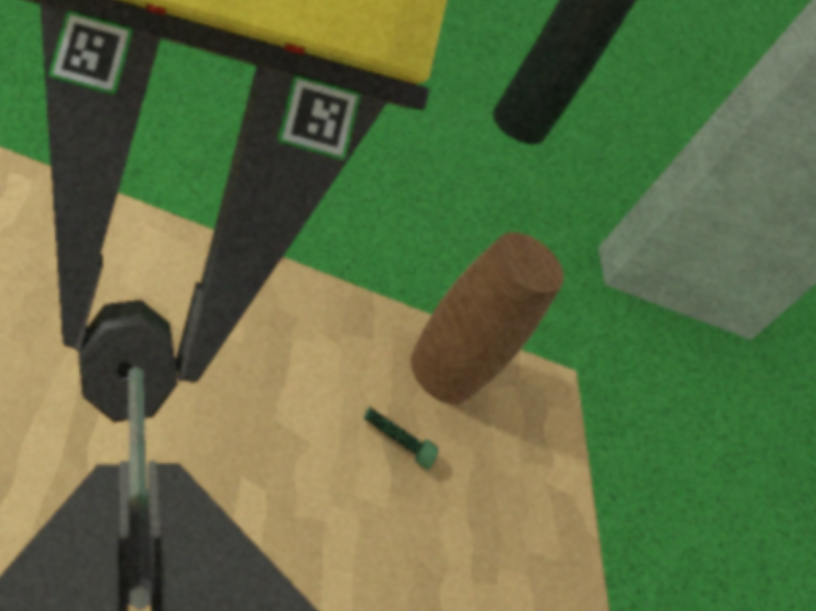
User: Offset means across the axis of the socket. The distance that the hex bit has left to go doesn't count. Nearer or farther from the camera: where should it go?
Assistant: farther
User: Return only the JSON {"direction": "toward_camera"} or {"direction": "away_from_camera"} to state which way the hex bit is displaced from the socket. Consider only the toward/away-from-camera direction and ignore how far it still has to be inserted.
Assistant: {"direction": "toward_camera"}
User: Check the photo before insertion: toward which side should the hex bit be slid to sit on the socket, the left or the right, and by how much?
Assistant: The left, 2 mm
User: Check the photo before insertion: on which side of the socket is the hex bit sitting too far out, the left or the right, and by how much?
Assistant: The right, 2 mm
